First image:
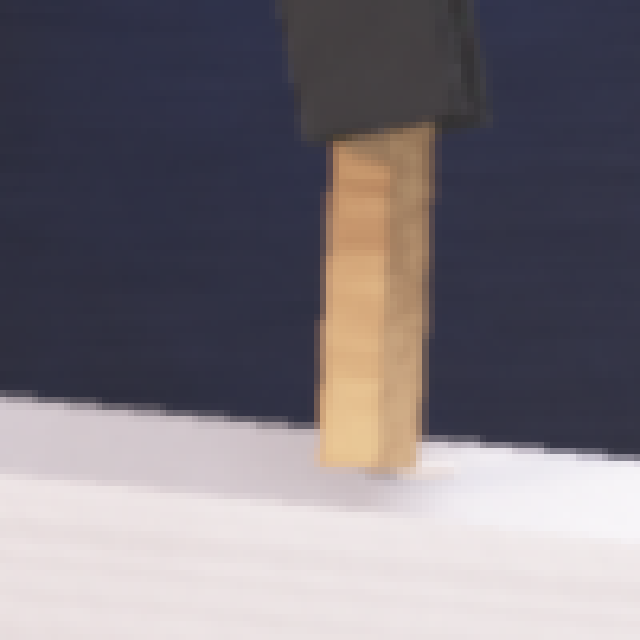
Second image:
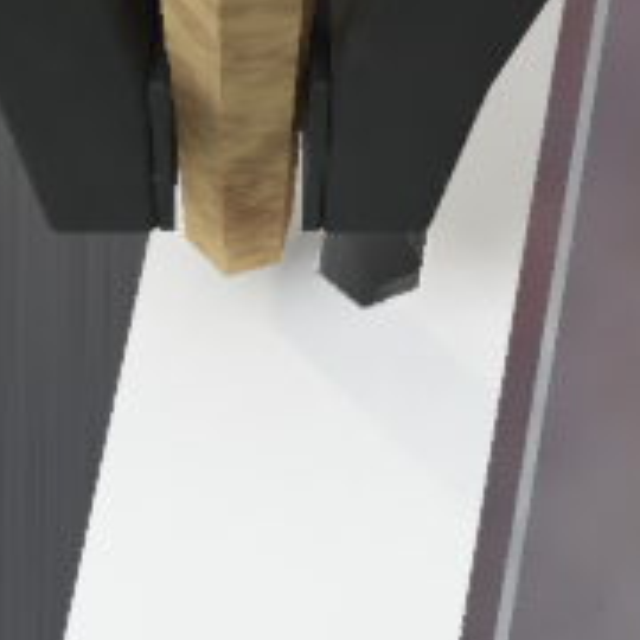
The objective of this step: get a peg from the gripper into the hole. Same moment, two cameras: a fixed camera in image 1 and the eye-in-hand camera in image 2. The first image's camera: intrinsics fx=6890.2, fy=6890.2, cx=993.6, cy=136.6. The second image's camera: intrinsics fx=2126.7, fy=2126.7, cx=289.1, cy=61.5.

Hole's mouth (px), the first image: (408, 468)
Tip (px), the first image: (367, 467)
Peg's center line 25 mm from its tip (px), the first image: (382, 152)
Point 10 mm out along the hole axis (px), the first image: (413, 346)
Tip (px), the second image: (239, 223)
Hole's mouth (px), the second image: (372, 250)
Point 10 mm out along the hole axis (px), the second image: (354, 221)
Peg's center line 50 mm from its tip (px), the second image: (240, 3)
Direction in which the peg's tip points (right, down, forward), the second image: [-0.02, 0.31, 0.95]
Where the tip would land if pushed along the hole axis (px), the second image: (244, 229)
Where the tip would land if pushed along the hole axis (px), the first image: (366, 492)
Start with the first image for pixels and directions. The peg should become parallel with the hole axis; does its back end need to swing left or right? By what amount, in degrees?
Left, 1°
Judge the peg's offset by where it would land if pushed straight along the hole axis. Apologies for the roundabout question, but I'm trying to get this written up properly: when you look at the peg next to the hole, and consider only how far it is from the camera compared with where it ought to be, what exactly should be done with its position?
Move it farther from the camera
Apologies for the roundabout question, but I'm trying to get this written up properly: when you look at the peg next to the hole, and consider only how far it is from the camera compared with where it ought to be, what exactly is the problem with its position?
It's too close to the camera
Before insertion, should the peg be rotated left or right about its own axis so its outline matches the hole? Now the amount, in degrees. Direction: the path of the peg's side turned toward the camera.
Right, 3°
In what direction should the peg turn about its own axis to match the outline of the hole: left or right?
Right
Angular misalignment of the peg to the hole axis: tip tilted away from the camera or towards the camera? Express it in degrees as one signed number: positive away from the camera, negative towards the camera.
-11
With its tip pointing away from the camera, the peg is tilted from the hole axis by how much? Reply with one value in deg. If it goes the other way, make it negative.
-11
